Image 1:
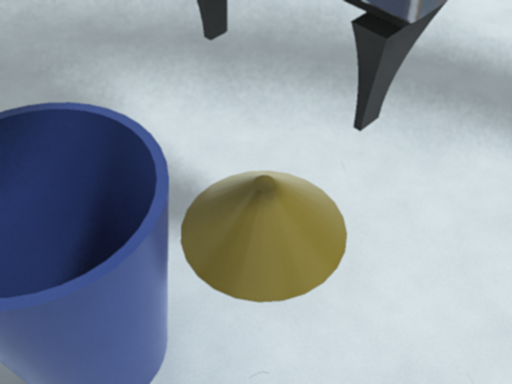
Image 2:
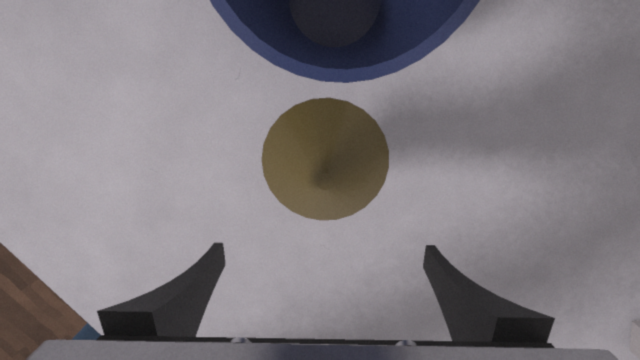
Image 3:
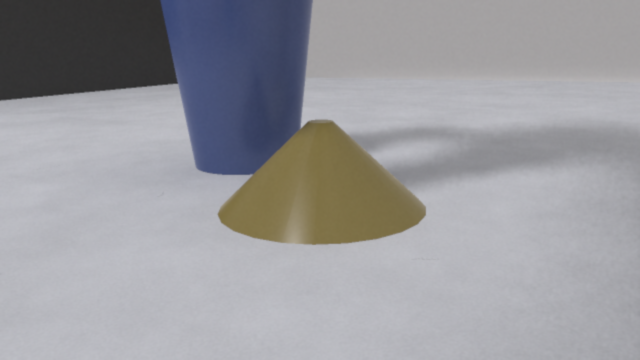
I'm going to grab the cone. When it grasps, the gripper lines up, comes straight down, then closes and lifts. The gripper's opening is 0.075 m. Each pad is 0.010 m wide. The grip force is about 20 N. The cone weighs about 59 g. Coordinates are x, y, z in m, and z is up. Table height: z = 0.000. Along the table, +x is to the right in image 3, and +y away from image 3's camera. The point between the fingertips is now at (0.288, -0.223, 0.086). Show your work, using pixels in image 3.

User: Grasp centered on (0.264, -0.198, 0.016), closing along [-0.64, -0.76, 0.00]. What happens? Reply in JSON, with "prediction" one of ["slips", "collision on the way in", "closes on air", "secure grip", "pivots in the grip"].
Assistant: Open fingertips: (201, 175) and (330, 144)
Their height above the table: 0.016 m
Way in: clear.
The fingers overlap it by 0.002 m from their tips.
They meet a corner or a slope.
That's too steep for friction to hold.
Answer: {"prediction": "slips"}
